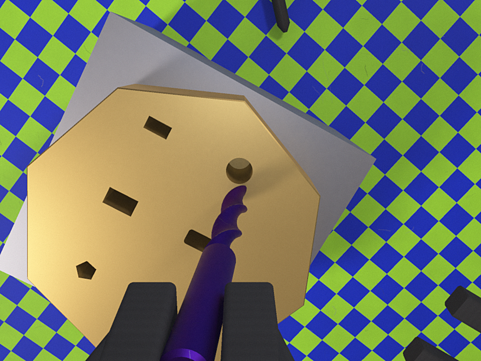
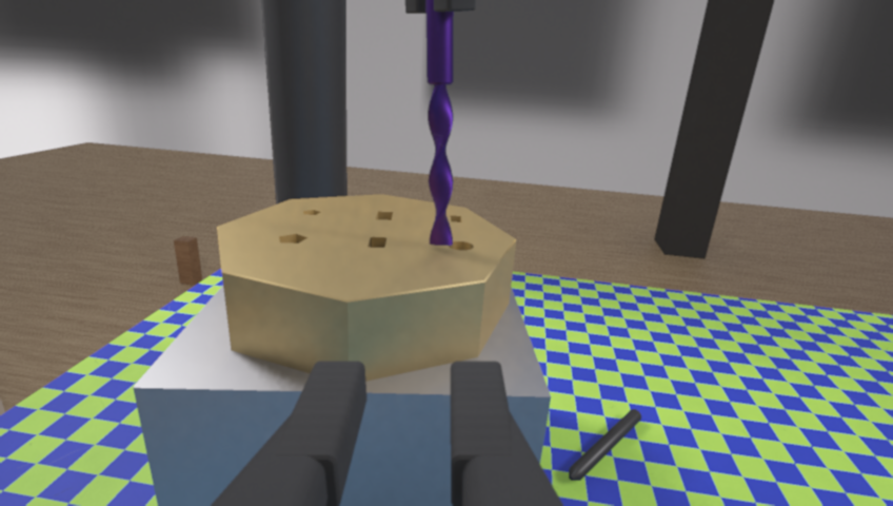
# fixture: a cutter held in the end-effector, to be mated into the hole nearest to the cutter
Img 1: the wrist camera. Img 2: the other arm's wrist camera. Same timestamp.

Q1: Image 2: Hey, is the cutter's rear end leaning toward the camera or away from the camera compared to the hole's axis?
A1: away
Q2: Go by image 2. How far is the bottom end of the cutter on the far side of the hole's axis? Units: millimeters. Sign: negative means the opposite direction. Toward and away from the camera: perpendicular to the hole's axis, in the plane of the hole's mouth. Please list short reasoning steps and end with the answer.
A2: Image 2: leading end at (441, 244), hole at (460, 245)
Image 1: leading end at (238, 194), hole at (239, 170)
Let g be the gap along the axis, d the offset away from image 2's camera, and s the offset to the right in image 2
s ≈ -8.2 mm
In image 2 it looks 0.0 mm out along the axis: 0.94 g + 0.35 d + 0.01 s = 0.0
In image 1 it looks -0.3 mm across the axis (right is positive): -0.85 d + 0.53 s = -0.3
Solving: g = 1.9 mm, d = -4.8 mm
Answer: -4.8
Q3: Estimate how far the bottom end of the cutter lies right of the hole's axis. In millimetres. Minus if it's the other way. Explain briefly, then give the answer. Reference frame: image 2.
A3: Leading end at (441, 244), hole at (460, 245)
Gap along the axis ≈ 1.9 mm
Pushed straight in, it lands at (440, 248)
Its miss has a component of 19.9 px left
Scale that way ≈ 2.43 px/mm
Offset = 19.9 / 2.43 = 8.2 mm
Answer: -8.2
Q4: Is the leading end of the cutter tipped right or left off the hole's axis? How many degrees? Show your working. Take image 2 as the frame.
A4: Leading end at (441, 244)
50 mm back along its center line: (440, 116)
If it were straight, that would be at (448, 117)
The difference has a component of 8.2 px left
At about 2.69 px/mm, that's 8.2 / 2.69 = 3.0 mm
Its rear end leans asin(3.0 / 50) = 3° that way, so its leading end points right
Answer: right, 3 degrees
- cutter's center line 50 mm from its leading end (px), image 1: (223, 242)
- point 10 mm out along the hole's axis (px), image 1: (239, 176)
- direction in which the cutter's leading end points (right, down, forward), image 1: [0.08, -0.26, 0.96]
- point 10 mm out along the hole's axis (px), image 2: (462, 222)
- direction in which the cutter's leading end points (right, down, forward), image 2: [0.00, 0.95, 0.31]
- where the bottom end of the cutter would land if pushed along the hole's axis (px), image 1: (238, 193)
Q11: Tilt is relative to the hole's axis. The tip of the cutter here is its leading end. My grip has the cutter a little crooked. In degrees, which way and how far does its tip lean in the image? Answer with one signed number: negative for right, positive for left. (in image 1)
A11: -5°
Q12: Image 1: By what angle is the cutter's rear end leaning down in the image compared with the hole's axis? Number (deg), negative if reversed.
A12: +1
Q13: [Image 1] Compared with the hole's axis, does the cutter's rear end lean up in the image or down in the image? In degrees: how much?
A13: down, 1 degree
